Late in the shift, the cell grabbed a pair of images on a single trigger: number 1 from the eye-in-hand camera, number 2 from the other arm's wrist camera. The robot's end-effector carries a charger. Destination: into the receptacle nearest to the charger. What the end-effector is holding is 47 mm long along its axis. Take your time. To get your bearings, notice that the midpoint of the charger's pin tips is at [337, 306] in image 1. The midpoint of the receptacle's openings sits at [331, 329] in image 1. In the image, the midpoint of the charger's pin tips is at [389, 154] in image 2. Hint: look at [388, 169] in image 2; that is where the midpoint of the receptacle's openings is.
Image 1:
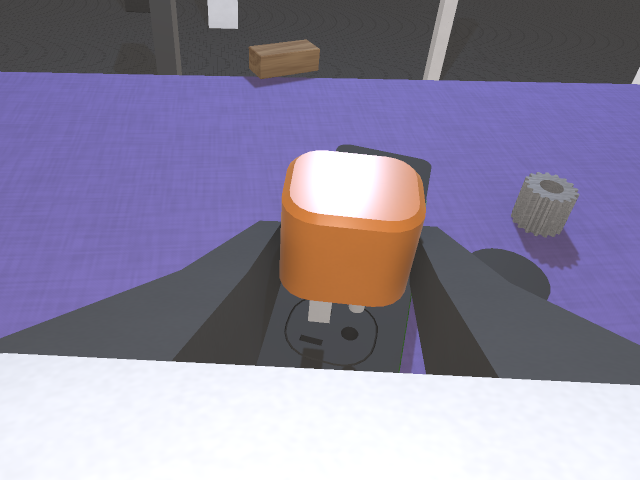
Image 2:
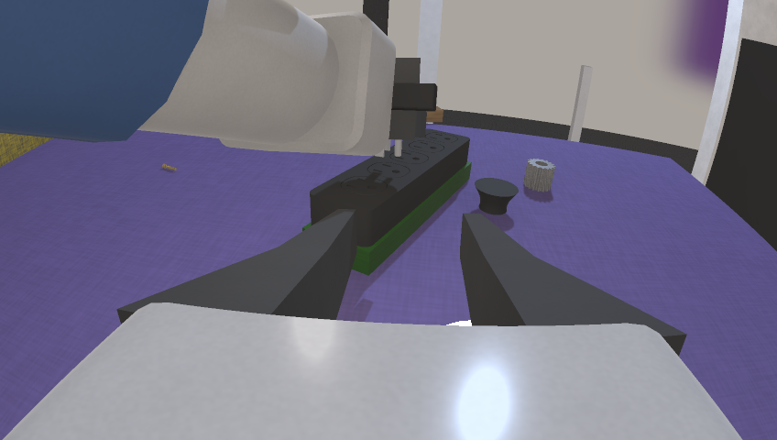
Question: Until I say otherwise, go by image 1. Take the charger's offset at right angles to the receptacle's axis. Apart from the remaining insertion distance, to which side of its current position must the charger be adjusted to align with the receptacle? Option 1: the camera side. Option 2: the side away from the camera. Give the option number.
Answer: 2

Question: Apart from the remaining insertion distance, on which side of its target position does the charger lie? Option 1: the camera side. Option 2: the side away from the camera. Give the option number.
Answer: 1

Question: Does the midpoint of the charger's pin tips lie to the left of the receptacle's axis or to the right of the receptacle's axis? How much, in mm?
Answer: 0.5 mm right

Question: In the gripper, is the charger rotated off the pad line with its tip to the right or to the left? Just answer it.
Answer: Left

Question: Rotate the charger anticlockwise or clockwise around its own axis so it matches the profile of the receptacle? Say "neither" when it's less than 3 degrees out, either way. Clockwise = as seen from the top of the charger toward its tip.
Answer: Clockwise

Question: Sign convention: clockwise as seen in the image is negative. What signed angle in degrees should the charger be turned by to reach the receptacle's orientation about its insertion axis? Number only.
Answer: -10

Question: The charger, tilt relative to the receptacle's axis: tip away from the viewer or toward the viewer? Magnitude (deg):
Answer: 3 degrees away

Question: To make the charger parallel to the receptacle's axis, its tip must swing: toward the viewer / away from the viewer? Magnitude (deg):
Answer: 3 degrees toward
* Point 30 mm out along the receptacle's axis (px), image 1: [342, 259]
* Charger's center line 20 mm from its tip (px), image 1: [343, 259]
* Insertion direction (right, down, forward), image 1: [-0.09, 0.76, 0.64]
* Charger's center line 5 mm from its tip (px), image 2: [389, 147]
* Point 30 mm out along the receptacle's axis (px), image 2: [390, 128]
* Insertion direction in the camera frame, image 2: [-0.05, 0.87, 0.48]
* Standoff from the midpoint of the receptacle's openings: 11.8 mm
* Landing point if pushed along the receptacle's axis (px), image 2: [388, 170]
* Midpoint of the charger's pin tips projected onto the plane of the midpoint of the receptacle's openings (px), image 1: [333, 331]
